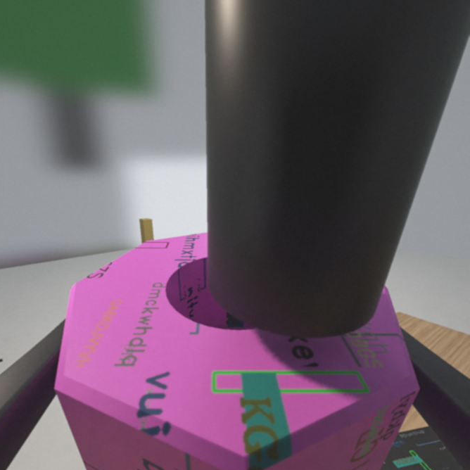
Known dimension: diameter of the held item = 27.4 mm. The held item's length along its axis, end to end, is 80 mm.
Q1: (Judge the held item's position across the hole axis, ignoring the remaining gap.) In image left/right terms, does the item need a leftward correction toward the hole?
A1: Yes
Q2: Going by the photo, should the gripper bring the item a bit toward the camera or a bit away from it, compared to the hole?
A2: A bit away from the camera, 6 mm.
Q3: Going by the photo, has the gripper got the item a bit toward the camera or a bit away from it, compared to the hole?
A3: A bit toward the camera, 6 mm.
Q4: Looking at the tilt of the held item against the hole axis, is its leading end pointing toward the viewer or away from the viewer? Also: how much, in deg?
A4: 0°
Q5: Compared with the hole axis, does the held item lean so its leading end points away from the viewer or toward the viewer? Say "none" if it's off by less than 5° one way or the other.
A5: none
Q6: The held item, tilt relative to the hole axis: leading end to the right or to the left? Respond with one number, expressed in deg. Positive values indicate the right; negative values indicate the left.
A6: 0
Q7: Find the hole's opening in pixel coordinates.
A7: (233, 283)
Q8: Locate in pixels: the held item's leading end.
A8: (286, 282)
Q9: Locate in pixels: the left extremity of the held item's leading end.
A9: (212, 275)
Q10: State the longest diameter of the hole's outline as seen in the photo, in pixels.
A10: 137 px
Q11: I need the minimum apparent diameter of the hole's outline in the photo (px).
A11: 75 px
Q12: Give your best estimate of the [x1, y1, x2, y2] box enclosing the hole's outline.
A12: [165, 254, 302, 329]
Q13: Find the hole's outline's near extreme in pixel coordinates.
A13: (222, 329)
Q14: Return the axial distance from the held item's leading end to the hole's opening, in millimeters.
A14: 5 mm
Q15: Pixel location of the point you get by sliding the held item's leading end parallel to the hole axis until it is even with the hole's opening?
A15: (283, 306)
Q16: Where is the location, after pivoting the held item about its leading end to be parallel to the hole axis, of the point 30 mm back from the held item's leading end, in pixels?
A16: (314, 77)
